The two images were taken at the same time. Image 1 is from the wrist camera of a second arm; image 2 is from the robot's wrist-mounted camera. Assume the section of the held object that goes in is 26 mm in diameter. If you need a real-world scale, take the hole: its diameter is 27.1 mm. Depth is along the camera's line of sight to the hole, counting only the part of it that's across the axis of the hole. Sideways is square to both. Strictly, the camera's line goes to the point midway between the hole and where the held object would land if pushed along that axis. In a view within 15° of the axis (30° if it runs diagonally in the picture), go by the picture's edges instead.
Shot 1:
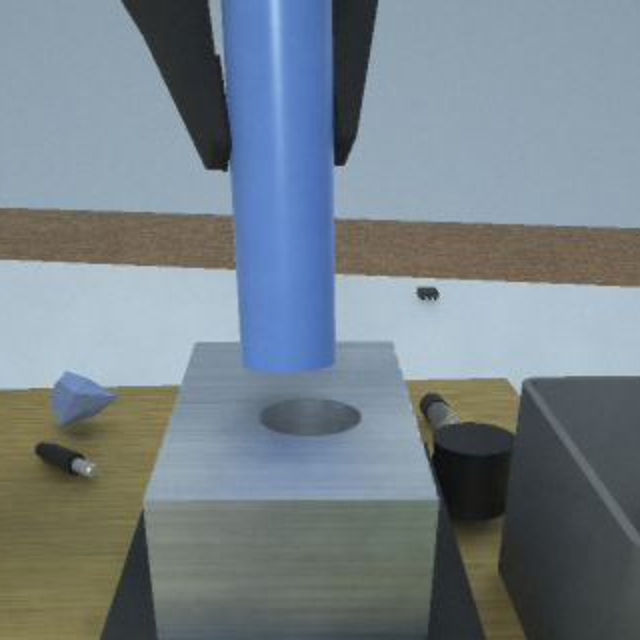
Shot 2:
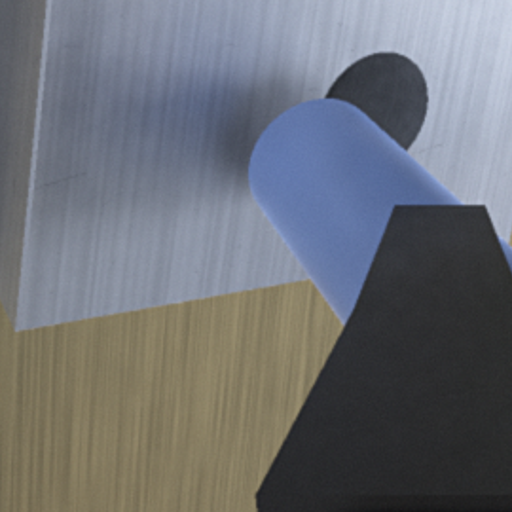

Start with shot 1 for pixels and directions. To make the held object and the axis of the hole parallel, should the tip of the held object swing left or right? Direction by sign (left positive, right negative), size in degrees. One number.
1
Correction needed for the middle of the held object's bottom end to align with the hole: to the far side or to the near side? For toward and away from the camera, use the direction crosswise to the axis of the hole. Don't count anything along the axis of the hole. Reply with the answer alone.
Near side
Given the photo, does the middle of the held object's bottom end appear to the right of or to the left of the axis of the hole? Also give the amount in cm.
0.57 cm left
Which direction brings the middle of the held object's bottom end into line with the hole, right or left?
Right
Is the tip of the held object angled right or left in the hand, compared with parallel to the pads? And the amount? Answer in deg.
0 degrees
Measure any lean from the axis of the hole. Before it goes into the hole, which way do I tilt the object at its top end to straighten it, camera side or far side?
Camera side
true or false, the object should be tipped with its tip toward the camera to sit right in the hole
false
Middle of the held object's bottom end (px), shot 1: (288, 362)
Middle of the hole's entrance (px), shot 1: (309, 416)
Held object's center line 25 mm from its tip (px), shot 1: (285, 266)
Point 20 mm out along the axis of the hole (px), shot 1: (310, 340)
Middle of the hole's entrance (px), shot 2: (375, 114)
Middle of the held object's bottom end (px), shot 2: (315, 162)
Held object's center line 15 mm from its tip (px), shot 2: (347, 198)
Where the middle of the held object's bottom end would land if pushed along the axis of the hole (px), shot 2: (293, 145)
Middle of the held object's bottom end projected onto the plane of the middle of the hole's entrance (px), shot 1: (288, 392)
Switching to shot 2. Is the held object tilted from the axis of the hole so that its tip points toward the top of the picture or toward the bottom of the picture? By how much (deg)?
5 degrees up
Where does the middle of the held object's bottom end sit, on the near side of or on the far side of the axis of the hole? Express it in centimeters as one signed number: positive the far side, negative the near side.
-1.21
